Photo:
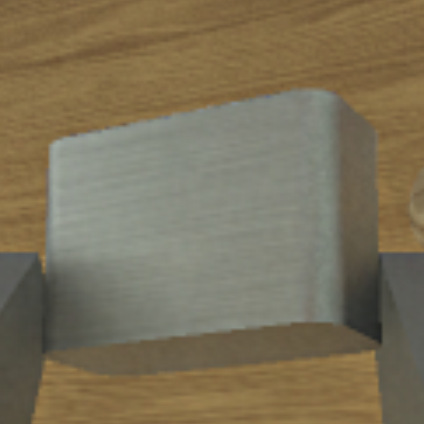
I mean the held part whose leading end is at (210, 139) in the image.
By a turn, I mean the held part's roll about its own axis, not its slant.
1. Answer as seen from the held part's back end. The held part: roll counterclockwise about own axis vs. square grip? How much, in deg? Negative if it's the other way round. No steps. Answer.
+26

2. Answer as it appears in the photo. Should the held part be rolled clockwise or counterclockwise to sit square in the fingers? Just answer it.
Clockwise
